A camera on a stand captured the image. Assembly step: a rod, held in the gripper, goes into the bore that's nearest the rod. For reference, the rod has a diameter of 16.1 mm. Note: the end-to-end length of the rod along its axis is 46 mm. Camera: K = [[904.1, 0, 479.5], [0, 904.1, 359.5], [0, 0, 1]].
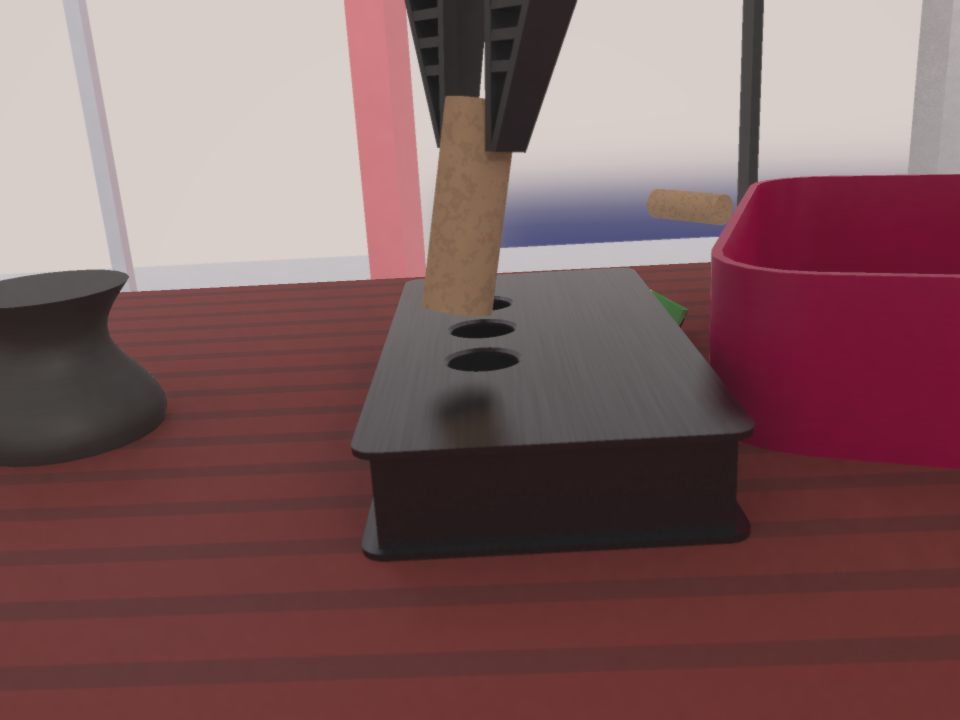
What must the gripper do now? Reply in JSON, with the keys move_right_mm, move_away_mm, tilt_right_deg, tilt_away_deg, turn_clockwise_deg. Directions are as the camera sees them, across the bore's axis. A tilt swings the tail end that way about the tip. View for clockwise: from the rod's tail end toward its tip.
{"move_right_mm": 5.3, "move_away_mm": -1.8, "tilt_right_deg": -11, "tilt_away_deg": -7, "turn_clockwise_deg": 0}

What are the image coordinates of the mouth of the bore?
[483, 359]

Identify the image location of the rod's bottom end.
[456, 309]

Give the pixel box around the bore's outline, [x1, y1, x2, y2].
[447, 348, 518, 370]

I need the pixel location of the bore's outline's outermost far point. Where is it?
[482, 348]

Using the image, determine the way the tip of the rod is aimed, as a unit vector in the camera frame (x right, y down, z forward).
[-0.12, 0.98, 0.18]

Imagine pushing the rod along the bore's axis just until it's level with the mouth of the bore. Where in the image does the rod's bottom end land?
[460, 358]

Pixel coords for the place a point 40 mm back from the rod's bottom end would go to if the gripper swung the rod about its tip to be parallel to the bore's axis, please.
[444, 129]
